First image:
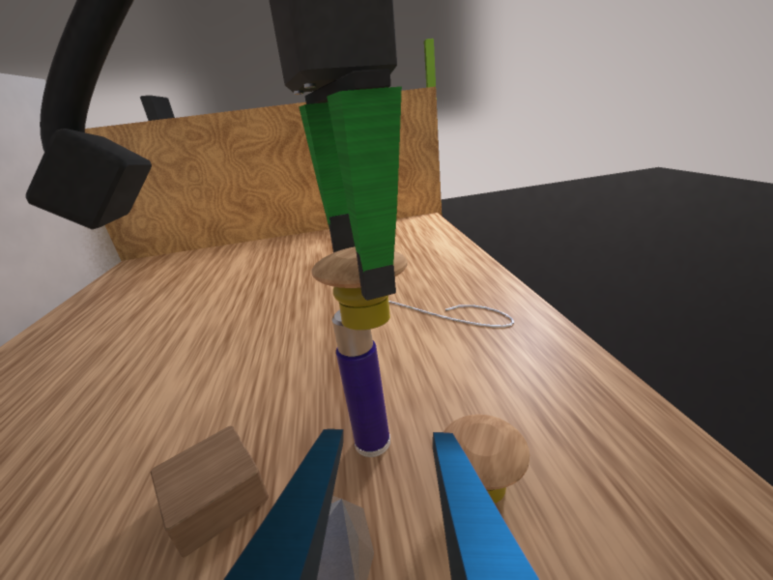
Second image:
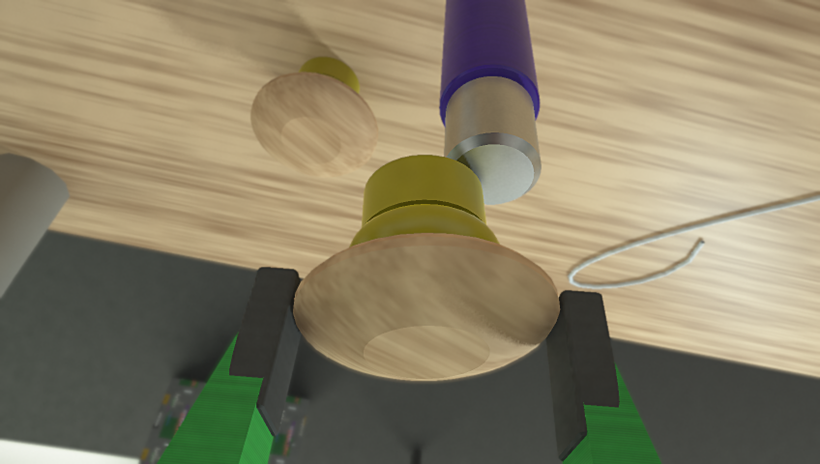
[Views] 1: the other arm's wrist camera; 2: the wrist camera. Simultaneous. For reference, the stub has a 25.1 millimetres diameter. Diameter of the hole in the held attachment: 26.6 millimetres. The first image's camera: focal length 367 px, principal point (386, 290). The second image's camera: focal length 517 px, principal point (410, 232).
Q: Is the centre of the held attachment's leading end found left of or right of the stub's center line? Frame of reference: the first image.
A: right
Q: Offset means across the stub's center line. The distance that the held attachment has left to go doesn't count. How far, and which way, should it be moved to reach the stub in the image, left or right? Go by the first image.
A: 10 mm left
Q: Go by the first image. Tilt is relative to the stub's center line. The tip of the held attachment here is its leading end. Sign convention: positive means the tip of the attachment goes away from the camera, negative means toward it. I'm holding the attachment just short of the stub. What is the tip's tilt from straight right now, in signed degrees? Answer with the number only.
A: -5
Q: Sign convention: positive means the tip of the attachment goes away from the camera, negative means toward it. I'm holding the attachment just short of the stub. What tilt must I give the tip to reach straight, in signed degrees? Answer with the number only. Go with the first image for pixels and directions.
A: 5
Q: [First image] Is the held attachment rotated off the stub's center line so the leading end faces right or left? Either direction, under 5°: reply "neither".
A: neither
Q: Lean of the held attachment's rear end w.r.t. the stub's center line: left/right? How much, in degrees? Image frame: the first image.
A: 2° right
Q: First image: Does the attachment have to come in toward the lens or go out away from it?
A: out
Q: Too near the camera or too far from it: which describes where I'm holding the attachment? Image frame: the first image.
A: Too near the camera.
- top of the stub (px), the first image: (349, 313)
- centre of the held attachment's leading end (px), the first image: (366, 319)
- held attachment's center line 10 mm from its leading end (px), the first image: (364, 304)
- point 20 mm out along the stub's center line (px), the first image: (345, 287)
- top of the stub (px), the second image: (491, 176)
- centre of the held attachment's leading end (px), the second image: (423, 196)
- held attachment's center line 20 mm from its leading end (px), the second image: (424, 259)
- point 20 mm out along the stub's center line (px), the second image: (494, 236)
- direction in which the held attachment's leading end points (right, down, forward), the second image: [0.00, -0.80, 0.61]
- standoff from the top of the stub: 3 mm
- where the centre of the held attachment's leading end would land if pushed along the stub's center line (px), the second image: (423, 189)
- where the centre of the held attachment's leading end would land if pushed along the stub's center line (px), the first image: (366, 322)
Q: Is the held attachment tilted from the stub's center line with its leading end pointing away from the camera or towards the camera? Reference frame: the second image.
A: towards
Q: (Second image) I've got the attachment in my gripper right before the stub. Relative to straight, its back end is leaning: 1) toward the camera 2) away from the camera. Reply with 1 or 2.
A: 2
